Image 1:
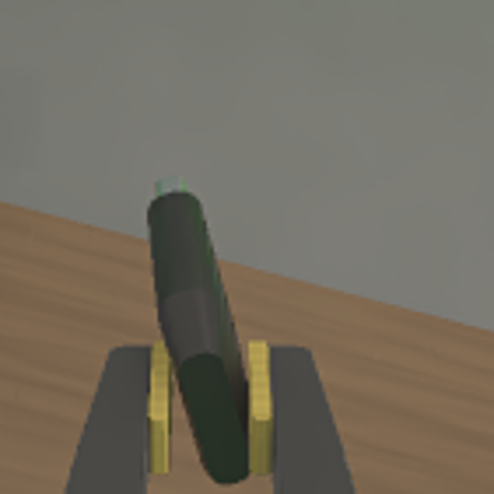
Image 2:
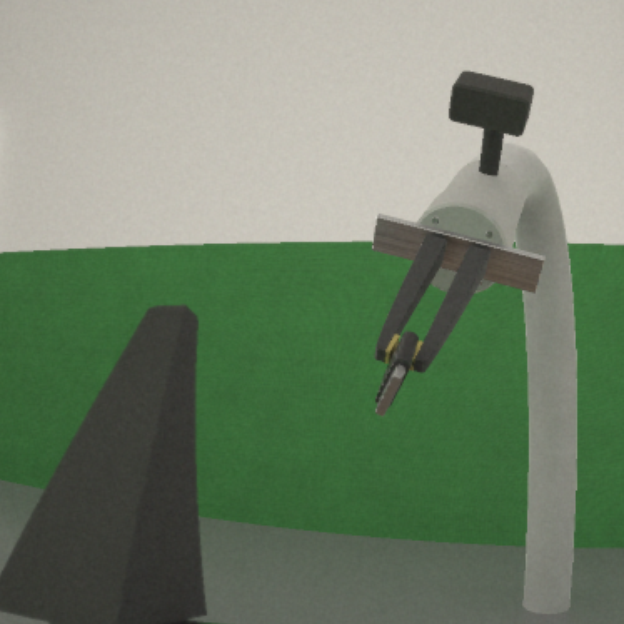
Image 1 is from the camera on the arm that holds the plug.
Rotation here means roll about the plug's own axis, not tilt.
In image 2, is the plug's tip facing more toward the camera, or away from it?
Toward
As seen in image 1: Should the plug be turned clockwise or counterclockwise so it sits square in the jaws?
Clockwise
